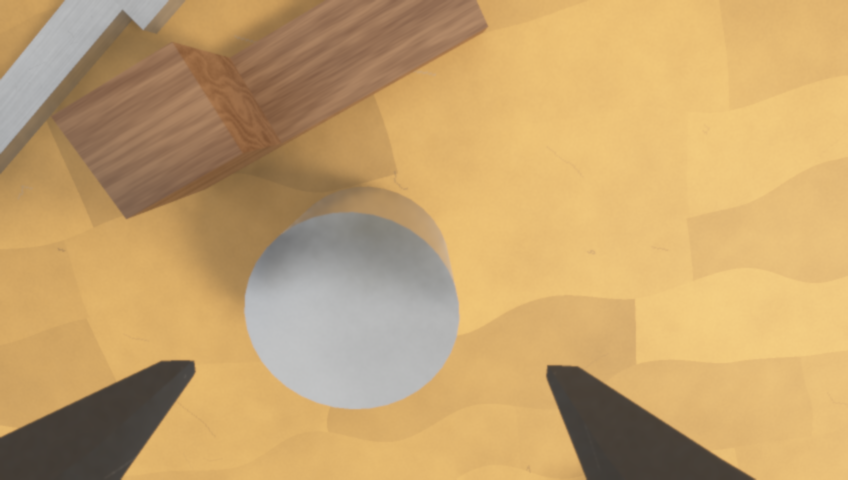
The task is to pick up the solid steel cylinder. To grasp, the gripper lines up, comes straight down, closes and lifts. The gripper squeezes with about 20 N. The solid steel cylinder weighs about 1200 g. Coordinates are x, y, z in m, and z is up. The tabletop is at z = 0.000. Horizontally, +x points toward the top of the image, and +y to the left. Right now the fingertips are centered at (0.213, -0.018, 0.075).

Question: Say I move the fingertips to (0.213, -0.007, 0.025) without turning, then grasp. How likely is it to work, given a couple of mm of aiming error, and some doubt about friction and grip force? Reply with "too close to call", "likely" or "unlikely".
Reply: likely

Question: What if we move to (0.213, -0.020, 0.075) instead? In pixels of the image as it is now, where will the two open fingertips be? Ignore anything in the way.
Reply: (206, 366) and (558, 371)

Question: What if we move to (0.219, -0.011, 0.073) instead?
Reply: (170, 340) and (520, 345)

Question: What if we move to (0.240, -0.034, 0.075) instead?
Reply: (252, 262) and (626, 269)

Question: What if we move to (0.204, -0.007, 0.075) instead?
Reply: (159, 397) and (504, 401)
